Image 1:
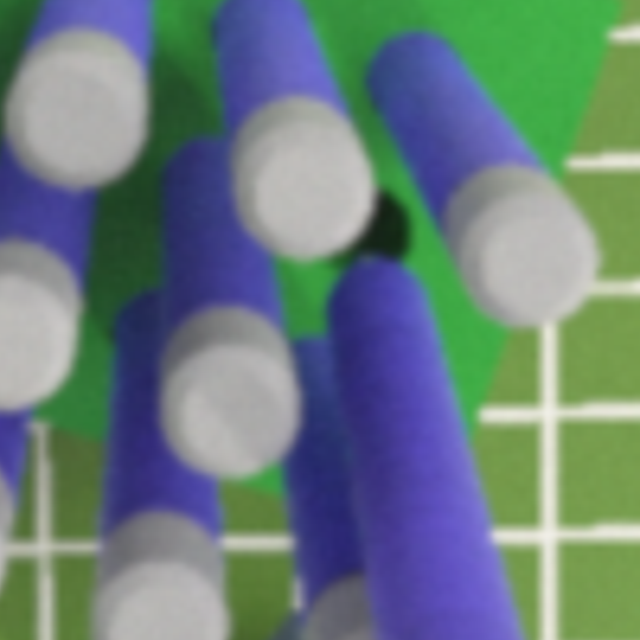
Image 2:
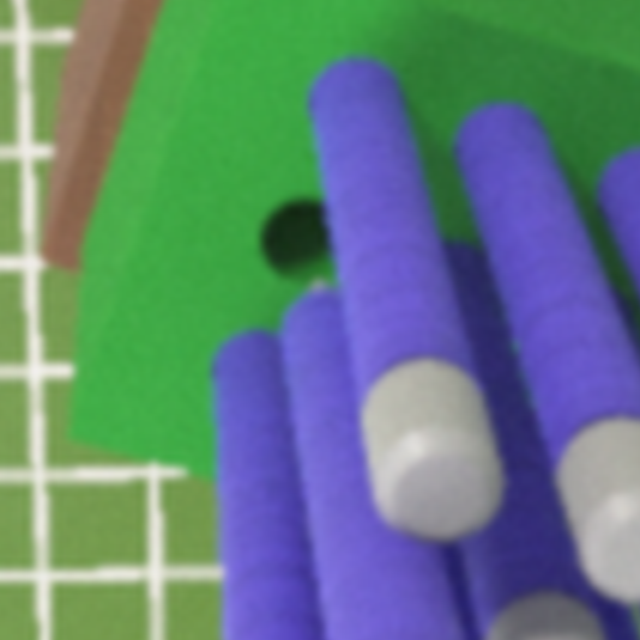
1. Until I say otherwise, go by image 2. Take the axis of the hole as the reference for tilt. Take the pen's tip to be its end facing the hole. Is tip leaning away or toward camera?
away
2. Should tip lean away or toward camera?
toward
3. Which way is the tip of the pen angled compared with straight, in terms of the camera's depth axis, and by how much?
Away from the camera, 5°
